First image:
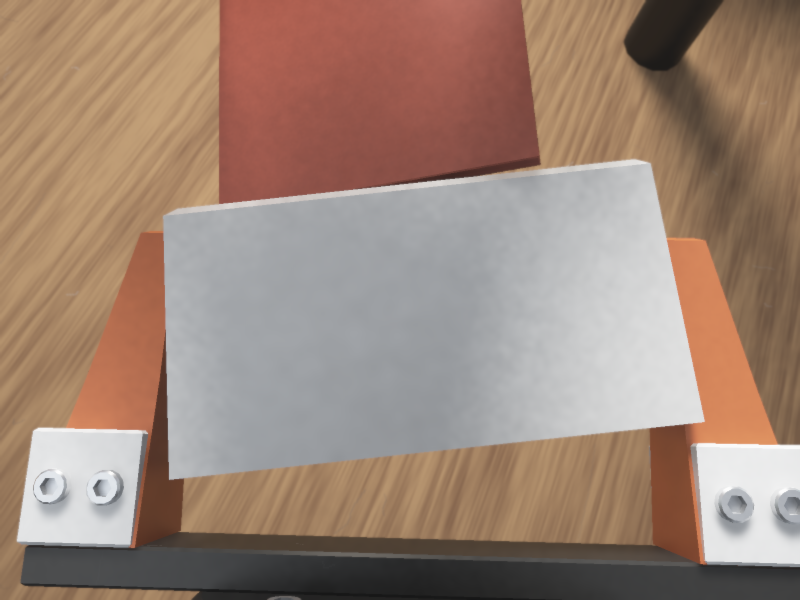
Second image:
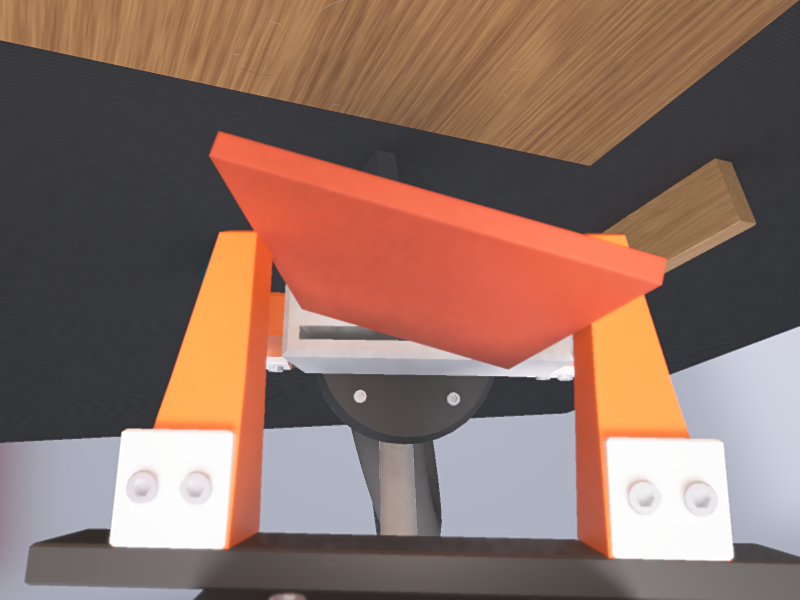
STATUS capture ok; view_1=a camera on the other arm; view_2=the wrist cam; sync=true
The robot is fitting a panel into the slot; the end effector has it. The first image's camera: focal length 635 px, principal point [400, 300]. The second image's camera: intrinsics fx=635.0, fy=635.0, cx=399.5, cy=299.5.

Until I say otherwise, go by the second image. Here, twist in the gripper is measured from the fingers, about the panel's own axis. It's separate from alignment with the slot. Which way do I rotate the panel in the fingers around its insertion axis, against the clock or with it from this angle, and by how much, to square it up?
Against the clock, 15°

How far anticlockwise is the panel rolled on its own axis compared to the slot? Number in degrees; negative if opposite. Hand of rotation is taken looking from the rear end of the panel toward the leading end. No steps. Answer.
-15

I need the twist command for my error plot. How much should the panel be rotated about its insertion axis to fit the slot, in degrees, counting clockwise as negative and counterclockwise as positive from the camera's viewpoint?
15°

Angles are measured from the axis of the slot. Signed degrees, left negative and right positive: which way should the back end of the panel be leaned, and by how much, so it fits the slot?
-2°

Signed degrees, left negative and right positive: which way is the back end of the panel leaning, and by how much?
+2°

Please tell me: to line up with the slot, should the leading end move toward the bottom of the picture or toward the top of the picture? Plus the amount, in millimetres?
0 mm

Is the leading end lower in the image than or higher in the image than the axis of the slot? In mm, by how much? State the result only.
0 mm

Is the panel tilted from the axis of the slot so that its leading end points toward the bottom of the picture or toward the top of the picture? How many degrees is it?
0 degrees
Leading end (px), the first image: [371, 191]
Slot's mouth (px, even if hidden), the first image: [371, 198]
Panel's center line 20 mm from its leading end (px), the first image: [365, 86]
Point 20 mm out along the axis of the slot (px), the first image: [361, 94]
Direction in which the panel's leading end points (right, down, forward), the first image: [0.06, 0.97, -0.22]
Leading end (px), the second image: [406, 333]
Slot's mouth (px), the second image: [406, 333]
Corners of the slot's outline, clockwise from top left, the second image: [299, 325], [513, 328], [513, 342], [298, 339]
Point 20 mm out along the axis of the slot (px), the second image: [405, 319]
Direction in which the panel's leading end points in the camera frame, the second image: [-0.03, 0.22, 0.98]
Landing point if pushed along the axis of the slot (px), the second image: [406, 334]
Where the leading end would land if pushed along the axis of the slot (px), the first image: [371, 198]
